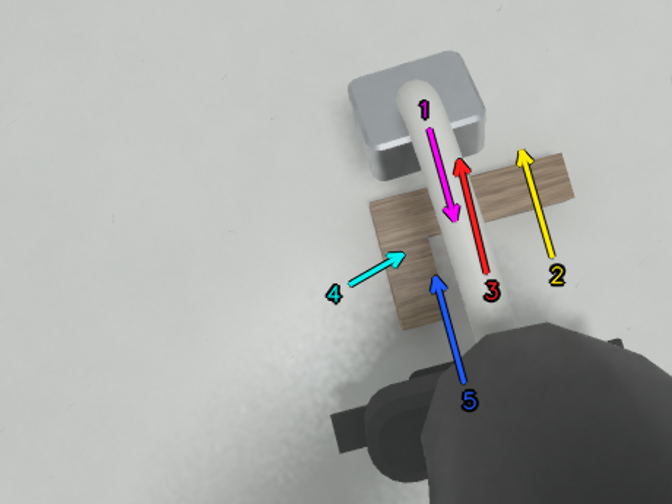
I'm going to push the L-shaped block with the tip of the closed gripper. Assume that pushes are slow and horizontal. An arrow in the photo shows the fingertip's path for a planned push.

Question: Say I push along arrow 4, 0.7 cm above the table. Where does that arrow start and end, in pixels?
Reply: From (350, 284) to (401, 254)

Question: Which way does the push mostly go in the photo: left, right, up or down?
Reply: right

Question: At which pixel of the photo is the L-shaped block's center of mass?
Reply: (452, 226)

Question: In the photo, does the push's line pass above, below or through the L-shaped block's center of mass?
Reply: Through it

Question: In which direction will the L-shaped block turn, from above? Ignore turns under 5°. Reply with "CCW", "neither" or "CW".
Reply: neither
